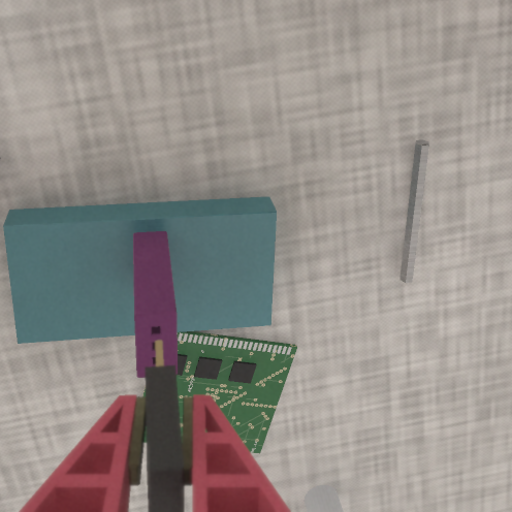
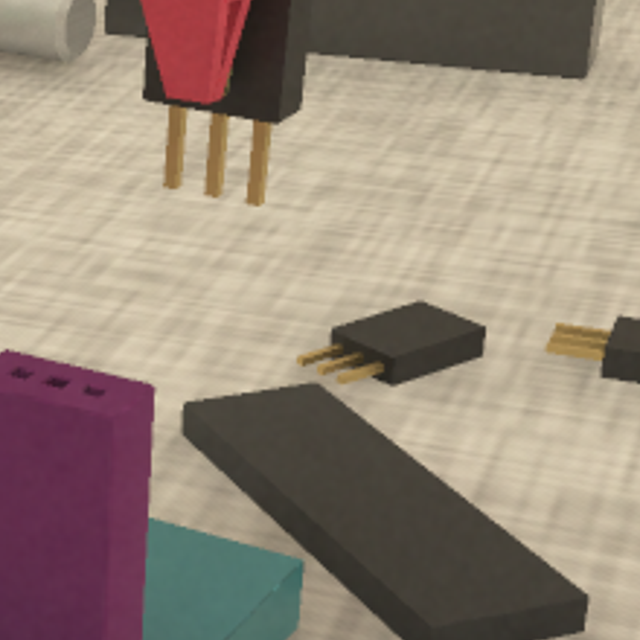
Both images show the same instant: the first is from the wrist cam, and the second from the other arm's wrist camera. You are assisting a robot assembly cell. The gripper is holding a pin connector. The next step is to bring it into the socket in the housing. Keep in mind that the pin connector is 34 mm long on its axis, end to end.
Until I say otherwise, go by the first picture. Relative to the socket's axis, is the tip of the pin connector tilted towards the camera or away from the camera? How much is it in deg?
away, 1.0°

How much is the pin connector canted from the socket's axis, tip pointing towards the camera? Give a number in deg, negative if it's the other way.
-1.0

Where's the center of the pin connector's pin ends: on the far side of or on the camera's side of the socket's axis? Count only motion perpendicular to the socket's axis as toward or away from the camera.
camera's side

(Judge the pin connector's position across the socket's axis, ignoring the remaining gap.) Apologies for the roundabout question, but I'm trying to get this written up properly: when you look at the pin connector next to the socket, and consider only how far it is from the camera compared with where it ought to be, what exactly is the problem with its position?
It's too close to the camera

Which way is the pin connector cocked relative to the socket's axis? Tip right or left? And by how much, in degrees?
right, 0.8°

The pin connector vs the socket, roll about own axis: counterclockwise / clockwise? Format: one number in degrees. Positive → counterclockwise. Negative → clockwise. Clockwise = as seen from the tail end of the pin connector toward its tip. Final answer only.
0.0
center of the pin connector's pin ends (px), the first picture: (159,362)
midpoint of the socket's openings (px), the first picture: (156,346)
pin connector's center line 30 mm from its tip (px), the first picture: (165,482)
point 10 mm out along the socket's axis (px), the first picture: (158,372)
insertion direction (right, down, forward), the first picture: [-0.11, -0.33, 0.94]
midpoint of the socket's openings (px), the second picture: (57,381)
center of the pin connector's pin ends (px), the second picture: (213,194)
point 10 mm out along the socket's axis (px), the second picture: (59,306)
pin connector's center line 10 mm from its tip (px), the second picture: (220,109)
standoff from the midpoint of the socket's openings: 28 mm
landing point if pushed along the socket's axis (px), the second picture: (199,415)
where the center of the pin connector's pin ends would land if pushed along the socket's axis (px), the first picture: (154,287)

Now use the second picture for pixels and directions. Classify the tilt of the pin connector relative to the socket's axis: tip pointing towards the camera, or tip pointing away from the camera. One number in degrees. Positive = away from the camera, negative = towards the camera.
-0.3

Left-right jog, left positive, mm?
17 mm

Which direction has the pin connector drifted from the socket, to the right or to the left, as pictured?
It has drifted to the right.
